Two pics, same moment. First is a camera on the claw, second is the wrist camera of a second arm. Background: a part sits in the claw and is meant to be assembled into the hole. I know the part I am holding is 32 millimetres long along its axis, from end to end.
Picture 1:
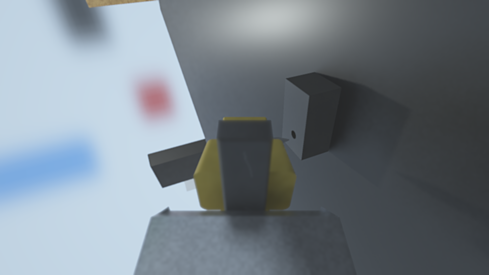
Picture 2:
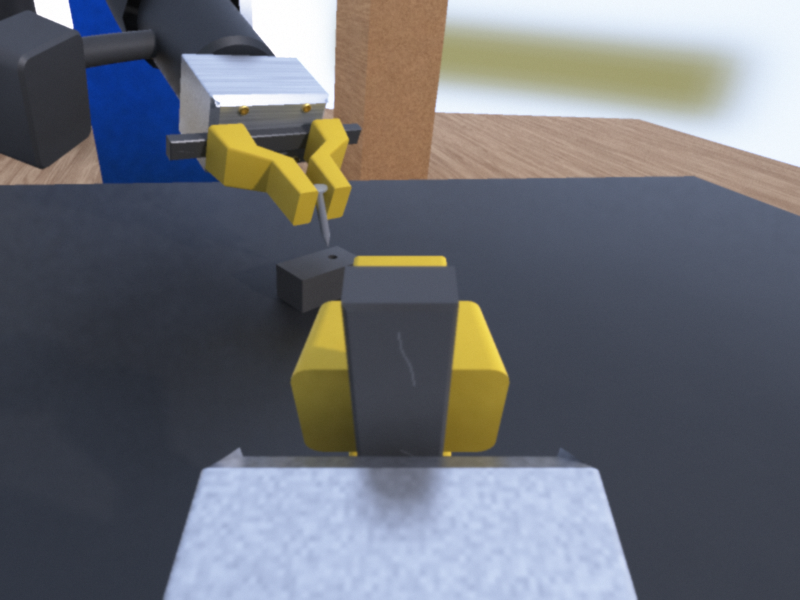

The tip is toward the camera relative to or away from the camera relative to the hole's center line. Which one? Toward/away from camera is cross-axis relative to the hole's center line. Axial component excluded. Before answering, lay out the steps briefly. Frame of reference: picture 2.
Picture 2: tip at (327,246), hole at (332,257)
Picture 1: tip at (289,139), hole at (293,134)
Let g be the gap along the axis, d the offset away from picture 2's camera, and s the offset to the right in picture 2
s ≈ -2.6 mm
In picture 2 it looks 5.3 mm out along the axis: 0.91 g + 0.42 d = 5.3
In picture 1 it looks 1.8 mm across the axis (down is positive): 0.99 d + 0.15 s = 1.8
Solving: g = 4.8 mm, d = 2.2 mm
Answer: away
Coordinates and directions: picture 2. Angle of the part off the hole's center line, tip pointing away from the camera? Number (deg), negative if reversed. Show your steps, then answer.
Tip at (327,246)
30 mm back along its center line: (317,191)
If it were straight, that would be at (329,188)
The difference has a component of 2.2 px toward the camera
At about 0.66 px/mm, that's 2.2 / 0.66 = 3.3 mm
Its tail end leans asin(3.3 / 30) = 6° that way, so its tip points away from the camera
Answer: 6
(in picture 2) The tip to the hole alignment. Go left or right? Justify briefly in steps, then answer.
Tip at (327,246), hole at (332,257)
Gap along the axis ≈ 4.8 mm
Pushed straight in, it lands at (327,254)
Its miss has a component of 5.2 px left
Scale that way ≈ 1.99 px/mm
Offset = 5.2 / 1.99 = 2.6 mm
Answer: right
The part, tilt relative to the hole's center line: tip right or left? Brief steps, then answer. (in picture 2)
Tip at (327,246)
30 mm back along its center line: (317,191)
If it were straight, that would be at (329,188)
The difference has a component of 11.3 px left
At about 2.13 px/mm, that's 11.3 / 2.13 = 5.3 mm
Its tail end leans asin(5.3 / 30) = 10° that way, so its tip points right
Answer: right
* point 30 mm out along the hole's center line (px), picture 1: (241,150)
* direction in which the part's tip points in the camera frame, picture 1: [0.90, -0.11, 0.42]
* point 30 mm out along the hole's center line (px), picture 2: (334,200)
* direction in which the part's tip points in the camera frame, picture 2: [0.07, 0.80, 0.59]
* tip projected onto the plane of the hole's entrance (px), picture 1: (297,137)
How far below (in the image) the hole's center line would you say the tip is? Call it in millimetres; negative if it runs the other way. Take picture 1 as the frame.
1.9
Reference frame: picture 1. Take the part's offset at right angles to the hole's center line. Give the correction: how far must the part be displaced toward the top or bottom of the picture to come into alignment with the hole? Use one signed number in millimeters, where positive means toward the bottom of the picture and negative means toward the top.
-1.9 mm
